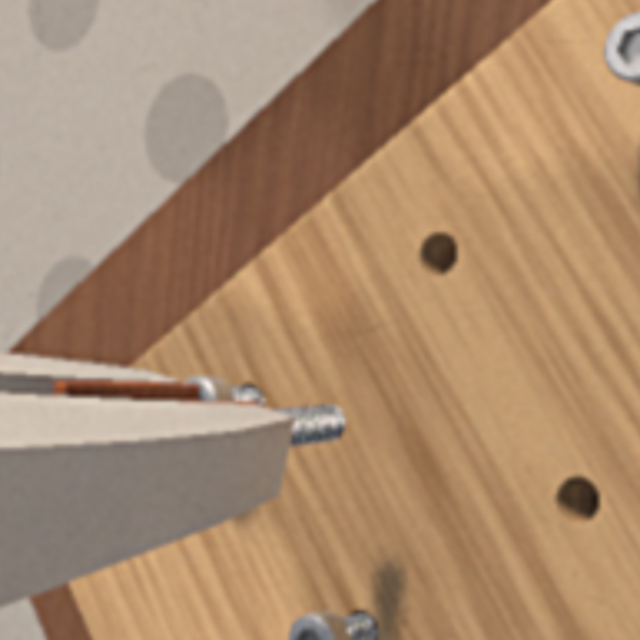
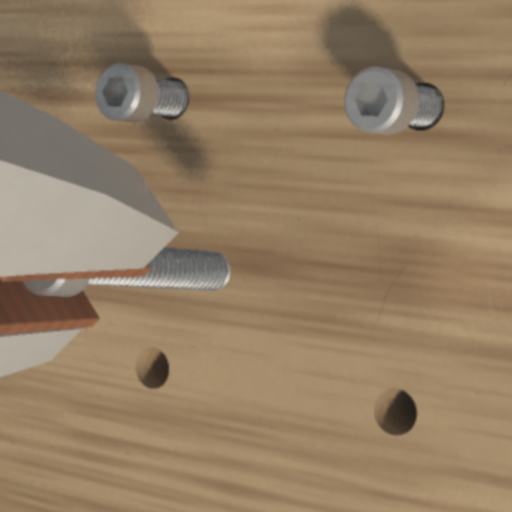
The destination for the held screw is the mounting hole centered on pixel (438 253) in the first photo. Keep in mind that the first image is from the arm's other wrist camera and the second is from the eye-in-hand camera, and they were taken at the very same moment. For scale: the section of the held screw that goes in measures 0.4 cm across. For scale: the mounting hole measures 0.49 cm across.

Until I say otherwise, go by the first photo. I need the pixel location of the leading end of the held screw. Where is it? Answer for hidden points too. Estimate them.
(331, 422)
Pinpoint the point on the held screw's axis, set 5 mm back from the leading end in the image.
(302, 426)
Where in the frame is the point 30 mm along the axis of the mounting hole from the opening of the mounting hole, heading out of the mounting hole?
(274, 228)
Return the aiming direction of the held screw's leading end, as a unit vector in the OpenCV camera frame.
[0.68, -0.08, 0.73]
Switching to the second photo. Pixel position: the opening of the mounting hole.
(395, 411)
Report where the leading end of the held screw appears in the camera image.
(215, 271)
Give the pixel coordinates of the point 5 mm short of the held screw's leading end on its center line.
(185, 269)
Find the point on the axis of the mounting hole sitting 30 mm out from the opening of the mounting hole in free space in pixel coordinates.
(229, 443)
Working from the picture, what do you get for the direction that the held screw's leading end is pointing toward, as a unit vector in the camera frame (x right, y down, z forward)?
[0.67, 0.03, 0.74]
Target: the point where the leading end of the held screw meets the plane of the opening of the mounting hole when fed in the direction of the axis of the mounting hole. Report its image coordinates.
(292, 268)
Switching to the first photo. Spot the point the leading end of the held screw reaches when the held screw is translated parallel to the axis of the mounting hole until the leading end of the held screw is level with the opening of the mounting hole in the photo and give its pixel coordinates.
(404, 421)
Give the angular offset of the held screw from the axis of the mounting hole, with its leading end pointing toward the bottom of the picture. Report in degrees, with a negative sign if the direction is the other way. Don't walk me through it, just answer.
-3
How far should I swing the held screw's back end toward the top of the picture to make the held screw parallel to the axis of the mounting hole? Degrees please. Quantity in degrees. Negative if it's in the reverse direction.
3
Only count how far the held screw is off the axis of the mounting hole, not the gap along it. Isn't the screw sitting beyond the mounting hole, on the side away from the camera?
Yes
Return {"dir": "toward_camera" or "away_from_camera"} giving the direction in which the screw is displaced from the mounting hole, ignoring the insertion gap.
{"dir": "away_from_camera"}
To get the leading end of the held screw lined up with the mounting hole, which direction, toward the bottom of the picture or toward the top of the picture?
up
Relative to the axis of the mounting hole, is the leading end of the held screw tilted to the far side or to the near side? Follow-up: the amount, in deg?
near side, 2°
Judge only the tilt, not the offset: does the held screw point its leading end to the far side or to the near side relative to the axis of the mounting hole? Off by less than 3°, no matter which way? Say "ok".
ok
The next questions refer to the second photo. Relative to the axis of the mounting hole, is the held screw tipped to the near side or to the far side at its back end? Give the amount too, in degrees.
far side, 1°
